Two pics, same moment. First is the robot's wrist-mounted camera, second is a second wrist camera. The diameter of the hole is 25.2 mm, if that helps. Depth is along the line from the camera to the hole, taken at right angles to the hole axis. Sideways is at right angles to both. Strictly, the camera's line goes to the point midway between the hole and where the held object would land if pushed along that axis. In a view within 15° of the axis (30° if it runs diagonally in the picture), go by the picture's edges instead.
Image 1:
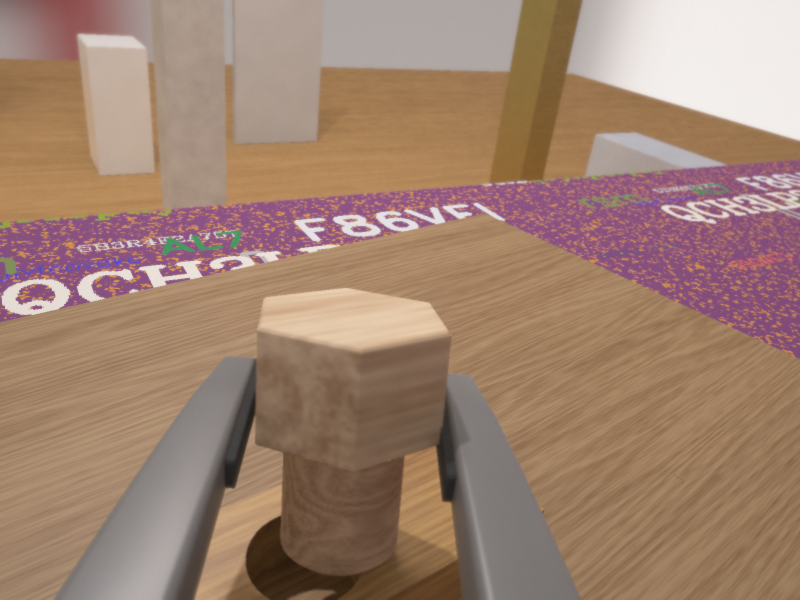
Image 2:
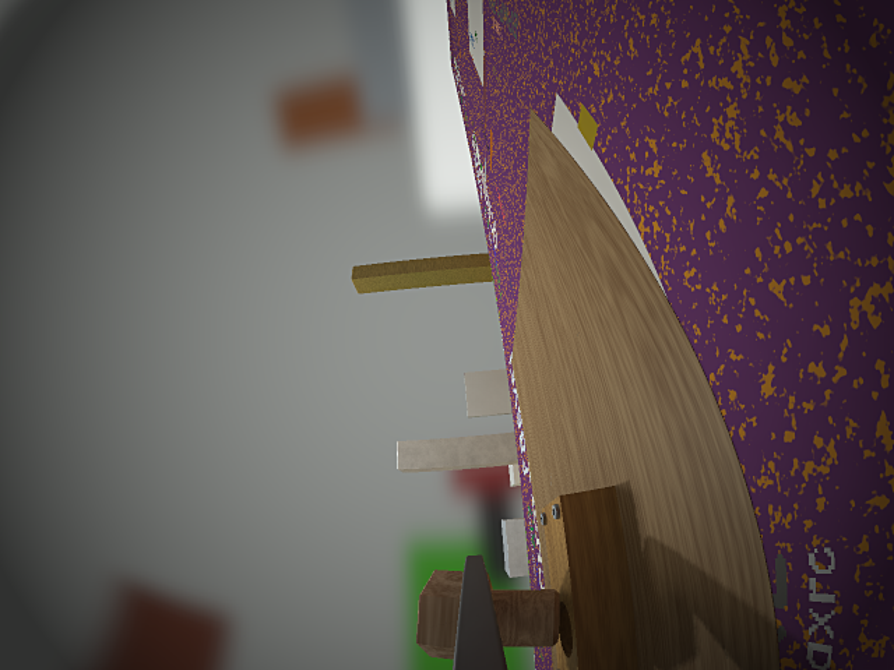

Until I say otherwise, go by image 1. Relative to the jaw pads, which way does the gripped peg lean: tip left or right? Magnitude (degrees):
right, 2°
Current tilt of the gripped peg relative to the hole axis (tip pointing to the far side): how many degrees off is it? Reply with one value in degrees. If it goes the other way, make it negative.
-13
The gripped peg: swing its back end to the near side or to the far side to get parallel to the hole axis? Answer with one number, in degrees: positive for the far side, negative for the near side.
-13
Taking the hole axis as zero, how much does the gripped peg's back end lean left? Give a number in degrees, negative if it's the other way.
1
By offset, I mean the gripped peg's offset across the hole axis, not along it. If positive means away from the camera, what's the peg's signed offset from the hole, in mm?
+1.5 mm
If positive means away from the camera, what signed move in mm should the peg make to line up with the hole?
-1.5 mm
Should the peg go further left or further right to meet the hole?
left
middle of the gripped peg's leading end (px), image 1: x=338, y=543
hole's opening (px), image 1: x=305, y=555
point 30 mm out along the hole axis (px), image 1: x=312, y=446
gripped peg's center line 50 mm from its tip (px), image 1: x=352, y=320
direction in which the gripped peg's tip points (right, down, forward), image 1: [-0.08, 0.96, 0.27]
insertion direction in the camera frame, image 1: [-0.11, 0.88, 0.47]
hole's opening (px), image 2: x=564, y=629
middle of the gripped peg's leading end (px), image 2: x=558, y=617
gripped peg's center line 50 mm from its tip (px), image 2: x=434, y=614
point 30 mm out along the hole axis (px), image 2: x=488, y=640
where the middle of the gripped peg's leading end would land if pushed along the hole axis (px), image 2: x=564, y=616
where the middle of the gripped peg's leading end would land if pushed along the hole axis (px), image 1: x=338, y=551
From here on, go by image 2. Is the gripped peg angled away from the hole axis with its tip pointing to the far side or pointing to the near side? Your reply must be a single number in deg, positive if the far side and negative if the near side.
-10
